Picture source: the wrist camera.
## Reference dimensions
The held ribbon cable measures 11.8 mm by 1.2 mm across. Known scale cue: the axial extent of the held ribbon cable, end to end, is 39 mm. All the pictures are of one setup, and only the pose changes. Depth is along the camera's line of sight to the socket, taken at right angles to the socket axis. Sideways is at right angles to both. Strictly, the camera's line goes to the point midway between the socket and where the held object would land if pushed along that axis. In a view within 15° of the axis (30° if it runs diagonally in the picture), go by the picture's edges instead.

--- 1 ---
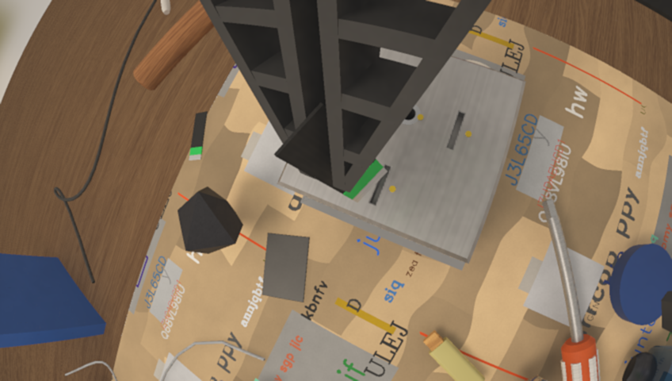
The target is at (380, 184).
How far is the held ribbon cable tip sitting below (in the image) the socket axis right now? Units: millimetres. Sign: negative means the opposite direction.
2.4

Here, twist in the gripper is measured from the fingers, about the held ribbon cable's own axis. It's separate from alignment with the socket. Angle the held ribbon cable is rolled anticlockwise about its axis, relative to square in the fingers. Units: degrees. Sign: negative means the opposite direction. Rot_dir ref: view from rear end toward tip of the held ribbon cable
-23.0

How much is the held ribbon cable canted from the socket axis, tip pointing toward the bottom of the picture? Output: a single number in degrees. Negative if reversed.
3.7

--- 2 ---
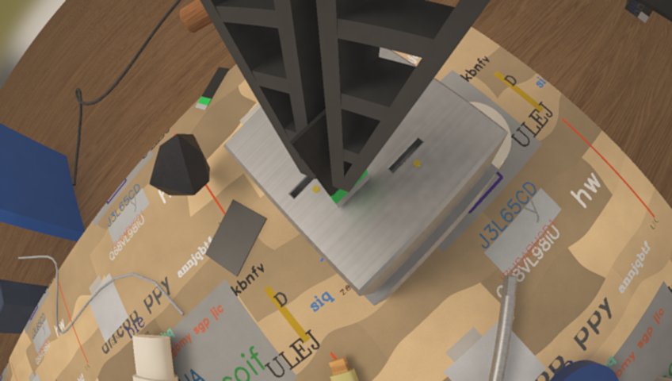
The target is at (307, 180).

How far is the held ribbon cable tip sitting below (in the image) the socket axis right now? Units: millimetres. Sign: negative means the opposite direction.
4.5

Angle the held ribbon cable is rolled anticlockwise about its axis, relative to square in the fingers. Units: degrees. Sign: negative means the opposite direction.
-21.3

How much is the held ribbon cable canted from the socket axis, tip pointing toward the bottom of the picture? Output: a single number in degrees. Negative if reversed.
1.8

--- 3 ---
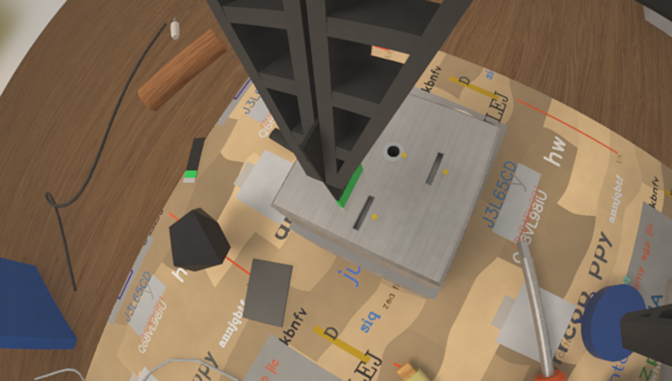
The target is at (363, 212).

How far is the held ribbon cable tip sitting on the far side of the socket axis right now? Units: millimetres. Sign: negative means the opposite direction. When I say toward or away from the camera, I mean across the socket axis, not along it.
-0.1

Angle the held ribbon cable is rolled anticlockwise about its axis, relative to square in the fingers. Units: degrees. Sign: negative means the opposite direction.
-1.8

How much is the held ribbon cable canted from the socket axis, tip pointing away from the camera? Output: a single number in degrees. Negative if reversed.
-0.1

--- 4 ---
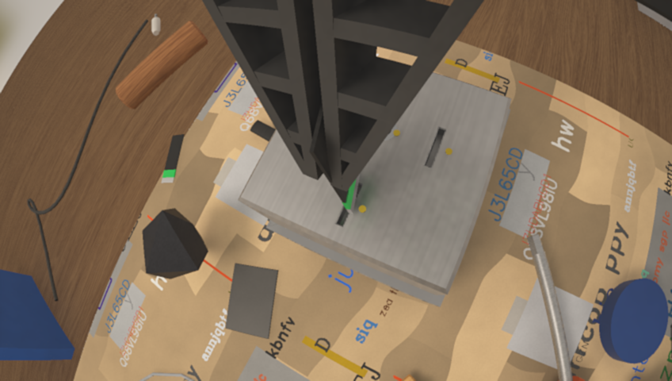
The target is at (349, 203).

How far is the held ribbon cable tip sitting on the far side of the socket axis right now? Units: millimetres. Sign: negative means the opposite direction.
2.1

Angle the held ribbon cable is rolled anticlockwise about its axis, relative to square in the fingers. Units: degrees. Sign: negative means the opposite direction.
14.5

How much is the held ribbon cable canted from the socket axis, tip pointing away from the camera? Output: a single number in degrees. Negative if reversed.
0.0

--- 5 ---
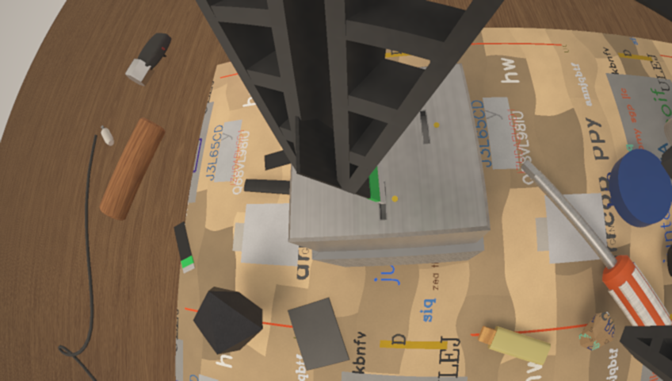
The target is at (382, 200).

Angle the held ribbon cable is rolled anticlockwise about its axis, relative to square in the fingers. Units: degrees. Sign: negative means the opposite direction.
28.4

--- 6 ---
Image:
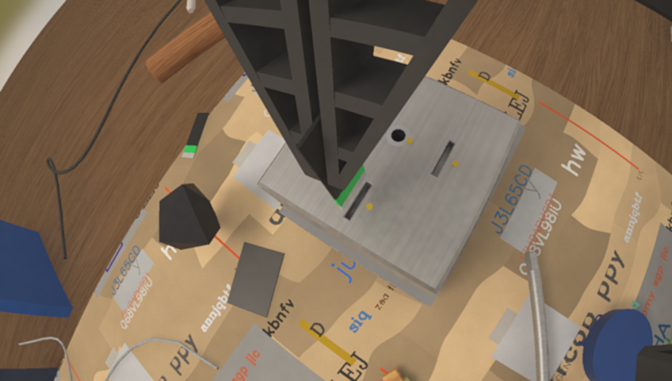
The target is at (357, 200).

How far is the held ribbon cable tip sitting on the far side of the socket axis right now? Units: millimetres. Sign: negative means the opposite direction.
0.0

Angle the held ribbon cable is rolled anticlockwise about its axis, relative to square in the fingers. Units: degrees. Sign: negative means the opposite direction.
-7.5

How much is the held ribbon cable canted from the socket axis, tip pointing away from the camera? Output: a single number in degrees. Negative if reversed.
0.1

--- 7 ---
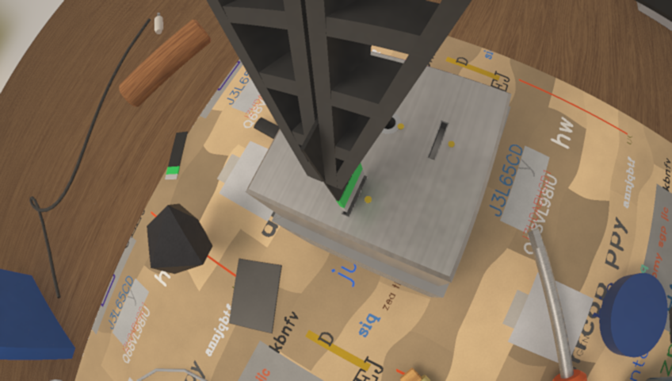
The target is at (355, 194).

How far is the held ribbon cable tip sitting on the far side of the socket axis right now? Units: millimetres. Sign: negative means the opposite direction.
0.0

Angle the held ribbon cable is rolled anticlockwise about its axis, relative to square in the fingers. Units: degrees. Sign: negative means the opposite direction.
0.0

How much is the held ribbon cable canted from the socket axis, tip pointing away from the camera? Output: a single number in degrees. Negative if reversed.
0.0
